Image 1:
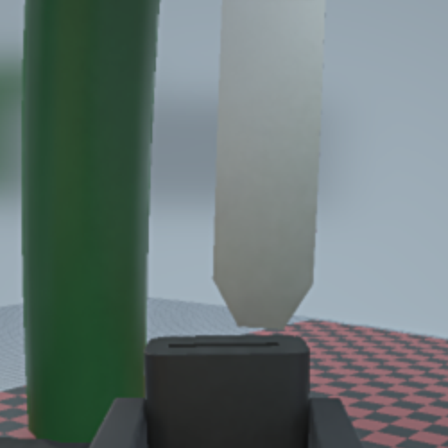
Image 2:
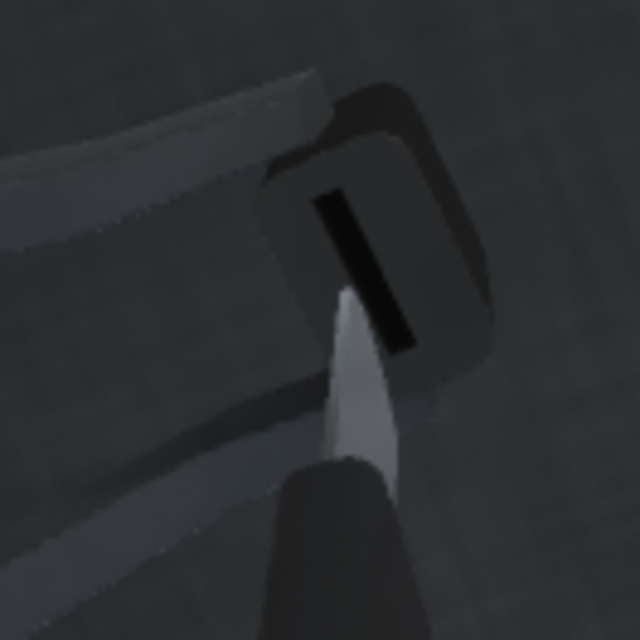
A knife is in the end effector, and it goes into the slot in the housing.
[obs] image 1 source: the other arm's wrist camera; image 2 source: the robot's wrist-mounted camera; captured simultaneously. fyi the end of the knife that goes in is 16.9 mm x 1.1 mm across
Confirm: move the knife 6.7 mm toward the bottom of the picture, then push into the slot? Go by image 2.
Not yet. That move goes the wrong way. Swing the knife's rear end 2° toward the top of the picture, pivoting on its tip. Twist it 9° anticlockwise, as seen from its rear end. Move the knife 6.7 mm toward the top of the picture. Then push it straight in.
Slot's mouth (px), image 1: x=223, y=344
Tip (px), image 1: x=260, y=327
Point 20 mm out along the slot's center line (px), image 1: x=222, y=229
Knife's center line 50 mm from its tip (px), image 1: x=272, y=34
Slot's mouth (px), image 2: x=365, y=272
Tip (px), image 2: x=370, y=341
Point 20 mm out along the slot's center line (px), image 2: x=360, y=321
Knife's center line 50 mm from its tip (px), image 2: x=359, y=524
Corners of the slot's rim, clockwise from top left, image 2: x=311, y=199, x=340, y=186, x=418, y=345, x=389, y=357
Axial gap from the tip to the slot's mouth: 3.3 mm
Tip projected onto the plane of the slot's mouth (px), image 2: x=371, y=333
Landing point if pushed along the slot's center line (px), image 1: x=260, y=347
